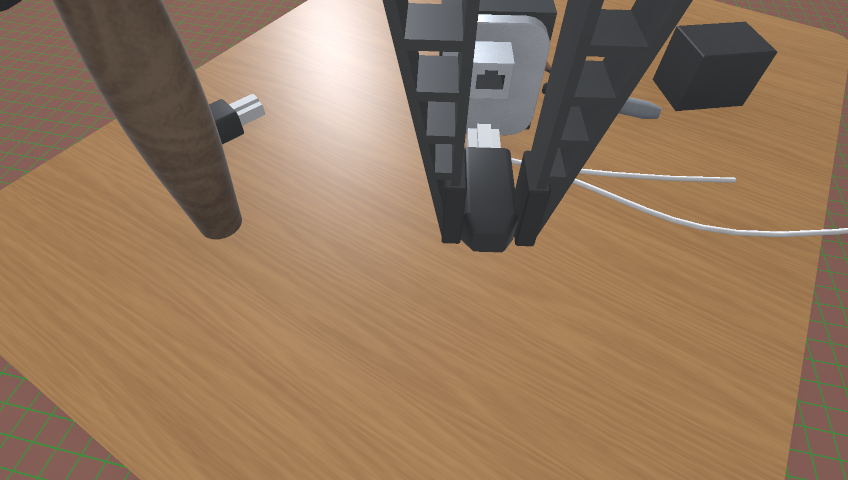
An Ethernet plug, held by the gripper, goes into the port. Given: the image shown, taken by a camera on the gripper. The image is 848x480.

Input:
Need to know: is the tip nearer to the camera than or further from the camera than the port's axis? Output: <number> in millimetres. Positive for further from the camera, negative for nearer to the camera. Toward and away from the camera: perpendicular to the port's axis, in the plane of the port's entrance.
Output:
-5.8

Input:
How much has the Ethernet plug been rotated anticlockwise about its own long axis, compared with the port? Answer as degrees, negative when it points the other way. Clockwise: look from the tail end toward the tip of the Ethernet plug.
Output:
0

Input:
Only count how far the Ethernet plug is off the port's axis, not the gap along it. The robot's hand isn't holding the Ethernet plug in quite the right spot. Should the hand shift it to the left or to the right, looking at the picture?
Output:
It should shift it to the right.

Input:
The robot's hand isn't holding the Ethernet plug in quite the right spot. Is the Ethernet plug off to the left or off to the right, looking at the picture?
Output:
It's off to the left.

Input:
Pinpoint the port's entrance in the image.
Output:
(490, 82)

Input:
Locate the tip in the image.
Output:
(482, 135)

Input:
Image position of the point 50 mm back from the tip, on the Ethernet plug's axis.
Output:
(489, 238)

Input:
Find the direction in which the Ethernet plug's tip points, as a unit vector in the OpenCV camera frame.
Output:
[0.03, -0.78, 0.62]

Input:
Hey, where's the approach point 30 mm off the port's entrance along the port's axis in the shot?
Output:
(494, 126)

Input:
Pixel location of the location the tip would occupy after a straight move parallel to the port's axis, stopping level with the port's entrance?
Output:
(477, 72)

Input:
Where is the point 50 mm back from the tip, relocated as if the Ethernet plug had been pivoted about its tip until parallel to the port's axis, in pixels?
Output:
(490, 240)

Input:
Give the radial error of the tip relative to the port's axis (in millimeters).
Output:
7.7 mm
